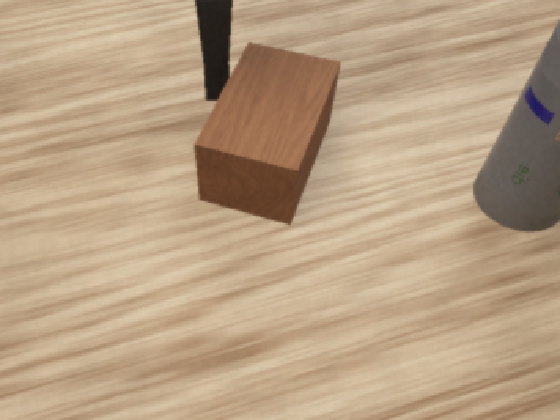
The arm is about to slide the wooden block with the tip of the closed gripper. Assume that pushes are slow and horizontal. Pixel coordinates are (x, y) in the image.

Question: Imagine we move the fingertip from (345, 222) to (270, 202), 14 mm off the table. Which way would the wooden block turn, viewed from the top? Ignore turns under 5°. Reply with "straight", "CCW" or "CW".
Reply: CW

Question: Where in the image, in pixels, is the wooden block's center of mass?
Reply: (269, 131)

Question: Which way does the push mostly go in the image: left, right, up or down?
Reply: left
